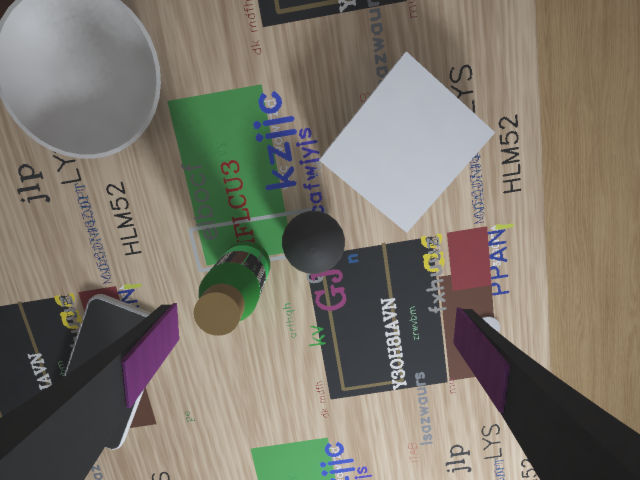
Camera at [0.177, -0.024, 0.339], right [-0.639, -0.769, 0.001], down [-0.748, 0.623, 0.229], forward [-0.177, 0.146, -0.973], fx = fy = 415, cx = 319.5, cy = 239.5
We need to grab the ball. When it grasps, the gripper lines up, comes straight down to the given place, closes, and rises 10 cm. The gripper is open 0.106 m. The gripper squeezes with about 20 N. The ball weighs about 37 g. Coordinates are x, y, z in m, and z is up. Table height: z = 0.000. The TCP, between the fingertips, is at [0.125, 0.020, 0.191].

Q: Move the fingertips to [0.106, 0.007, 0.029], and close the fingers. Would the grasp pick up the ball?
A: Yes.

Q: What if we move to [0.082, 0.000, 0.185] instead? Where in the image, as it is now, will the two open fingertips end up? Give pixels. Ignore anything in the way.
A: [291, 361] and [549, 365]

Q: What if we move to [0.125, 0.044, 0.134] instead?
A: [181, 303] and [382, 306]

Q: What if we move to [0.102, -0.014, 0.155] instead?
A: [290, 281] and [516, 284]

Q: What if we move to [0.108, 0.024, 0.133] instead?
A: [231, 303] and [431, 306]

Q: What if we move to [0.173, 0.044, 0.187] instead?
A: [48, 264] and [326, 268]

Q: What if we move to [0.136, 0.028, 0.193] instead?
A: [141, 316] and [422, 320]

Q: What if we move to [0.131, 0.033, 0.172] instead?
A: [161, 312] and [407, 316]
